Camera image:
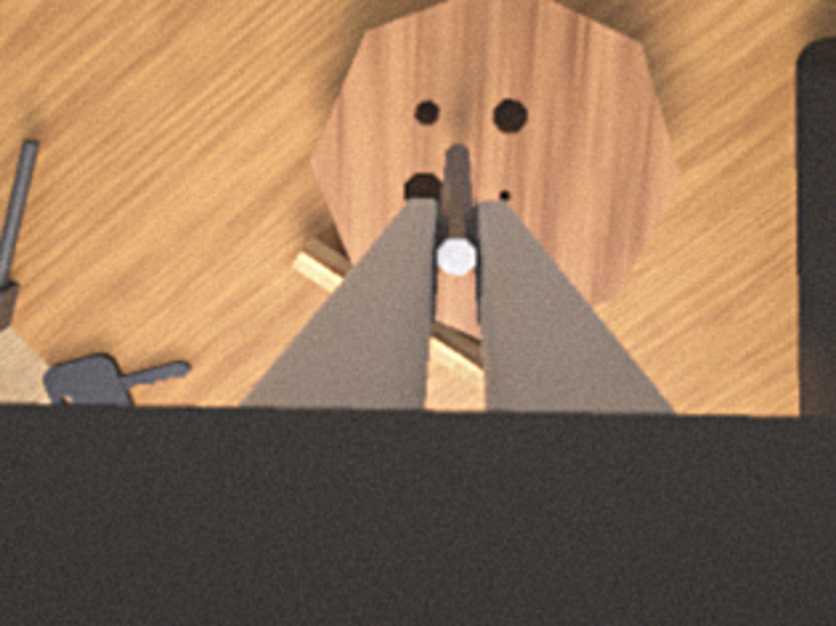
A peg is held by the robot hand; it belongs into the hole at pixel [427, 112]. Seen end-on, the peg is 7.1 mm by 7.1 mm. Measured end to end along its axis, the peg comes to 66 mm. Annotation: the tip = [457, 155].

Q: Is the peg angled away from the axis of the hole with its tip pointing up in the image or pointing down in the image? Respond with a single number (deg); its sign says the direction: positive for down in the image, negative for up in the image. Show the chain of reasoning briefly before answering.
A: Tip at [457, 155]
50 mm back along its center line: [456, 224]
If it were straight, that would be at [456, 206]
The difference has a component of 17.8 px down in the image
At about 4.54 px/mm, that's 17.8 / 4.54 = 3.9 mm
Its rear end leans asin(3.9 / 50) = 4° that way, so its tip points up in the image
=> -4

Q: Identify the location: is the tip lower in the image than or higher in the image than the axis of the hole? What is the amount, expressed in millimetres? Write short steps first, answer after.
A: Tip at [457, 155], hole at [427, 112]
Gap along the axis ≈ 4.8 mm
Pushed straight in, it lands at [457, 152]
Its miss has a component of 39.5 px down in the image
Scale that way ≈ 3.39 px/mm
Offset = 39.5 / 3.39 = 11.7 mm
=> lower, 11.7 mm
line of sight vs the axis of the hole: 9°
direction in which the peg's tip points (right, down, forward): [0.02, -0.28, 0.96]
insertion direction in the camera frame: [0.02, -0.20, 0.98]
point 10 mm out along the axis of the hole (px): [425, 118]
